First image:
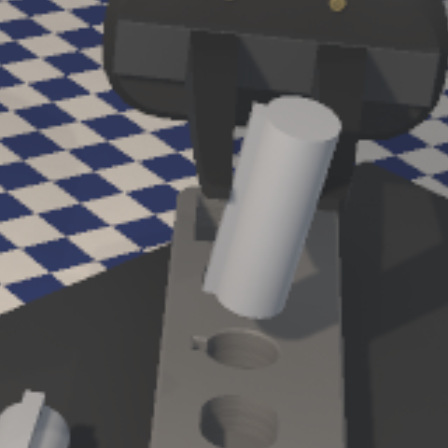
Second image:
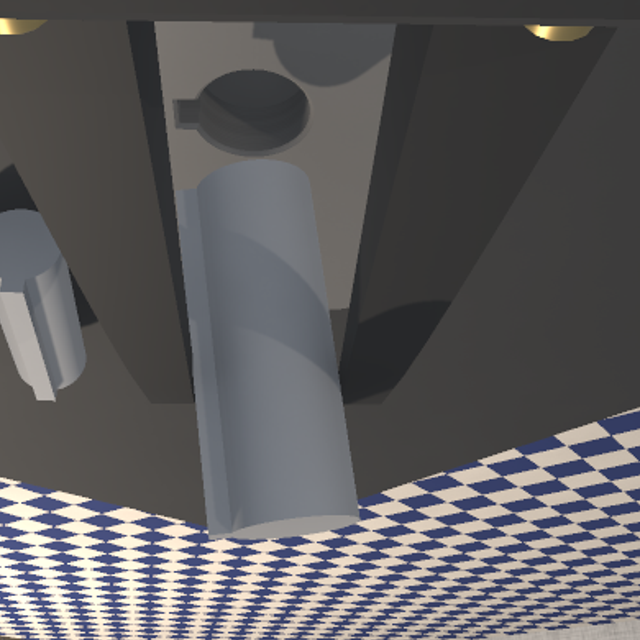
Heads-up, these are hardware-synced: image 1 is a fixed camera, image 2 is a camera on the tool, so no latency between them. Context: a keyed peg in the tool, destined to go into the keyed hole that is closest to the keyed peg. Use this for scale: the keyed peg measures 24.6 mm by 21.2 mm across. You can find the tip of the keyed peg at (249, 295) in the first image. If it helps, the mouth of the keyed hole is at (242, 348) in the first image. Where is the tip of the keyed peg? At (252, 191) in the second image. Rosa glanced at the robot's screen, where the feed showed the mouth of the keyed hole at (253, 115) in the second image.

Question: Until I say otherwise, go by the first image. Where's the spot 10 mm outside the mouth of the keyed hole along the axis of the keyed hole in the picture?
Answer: (246, 319)
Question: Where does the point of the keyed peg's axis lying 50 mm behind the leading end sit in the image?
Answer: (292, 155)
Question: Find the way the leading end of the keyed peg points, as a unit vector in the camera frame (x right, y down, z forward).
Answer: [-0.19, 0.70, 0.69]
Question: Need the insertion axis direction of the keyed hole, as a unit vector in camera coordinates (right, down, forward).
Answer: [-0.08, 0.81, 0.58]
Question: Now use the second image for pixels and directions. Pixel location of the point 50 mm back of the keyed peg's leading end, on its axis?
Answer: (285, 455)
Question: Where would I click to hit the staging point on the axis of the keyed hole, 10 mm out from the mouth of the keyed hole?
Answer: (252, 156)
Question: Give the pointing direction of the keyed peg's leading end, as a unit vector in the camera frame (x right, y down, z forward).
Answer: [-0.12, -0.94, 0.31]
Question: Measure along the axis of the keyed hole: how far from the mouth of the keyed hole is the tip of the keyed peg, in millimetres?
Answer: 18.2 mm
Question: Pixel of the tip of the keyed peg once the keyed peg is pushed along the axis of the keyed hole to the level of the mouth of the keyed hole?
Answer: (253, 115)
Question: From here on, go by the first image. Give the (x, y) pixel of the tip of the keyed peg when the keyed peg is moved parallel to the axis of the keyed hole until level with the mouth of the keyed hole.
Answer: (242, 348)
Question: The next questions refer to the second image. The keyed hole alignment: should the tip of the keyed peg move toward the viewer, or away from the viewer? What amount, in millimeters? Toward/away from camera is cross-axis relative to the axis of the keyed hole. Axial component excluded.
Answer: 0.0 mm
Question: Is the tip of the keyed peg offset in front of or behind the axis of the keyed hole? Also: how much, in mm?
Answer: 0.0 mm
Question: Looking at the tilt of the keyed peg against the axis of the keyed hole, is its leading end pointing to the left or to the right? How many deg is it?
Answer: Left, 7°
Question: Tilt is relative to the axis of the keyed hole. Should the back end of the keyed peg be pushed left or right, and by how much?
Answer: Left, 7°
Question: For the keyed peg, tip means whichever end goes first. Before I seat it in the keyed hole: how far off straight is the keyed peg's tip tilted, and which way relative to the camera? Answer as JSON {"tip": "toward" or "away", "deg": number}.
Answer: {"tip": "toward", "deg": 8}
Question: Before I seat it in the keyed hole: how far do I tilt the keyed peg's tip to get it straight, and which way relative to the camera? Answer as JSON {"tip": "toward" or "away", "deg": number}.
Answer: {"tip": "away", "deg": 8}
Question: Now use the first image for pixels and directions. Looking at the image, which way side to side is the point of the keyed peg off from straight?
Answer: Left
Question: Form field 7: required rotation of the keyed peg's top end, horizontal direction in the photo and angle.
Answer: Left, 7°
